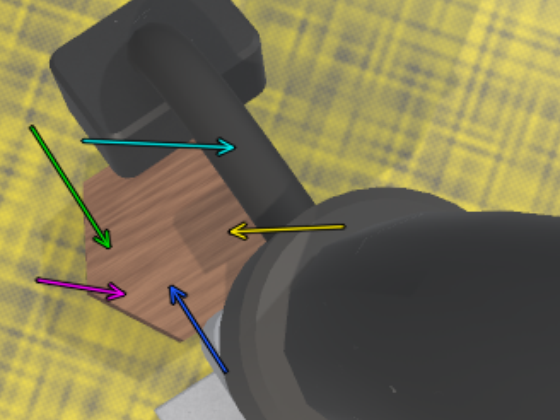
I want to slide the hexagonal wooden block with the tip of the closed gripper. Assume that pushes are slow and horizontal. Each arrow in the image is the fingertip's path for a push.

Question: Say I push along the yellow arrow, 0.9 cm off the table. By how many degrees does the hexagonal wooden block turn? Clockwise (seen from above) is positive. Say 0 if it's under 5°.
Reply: 0

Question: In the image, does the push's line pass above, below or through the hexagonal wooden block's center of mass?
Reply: Through it

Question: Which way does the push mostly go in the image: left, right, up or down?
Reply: left

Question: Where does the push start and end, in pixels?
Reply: From (343, 226) to (231, 231)
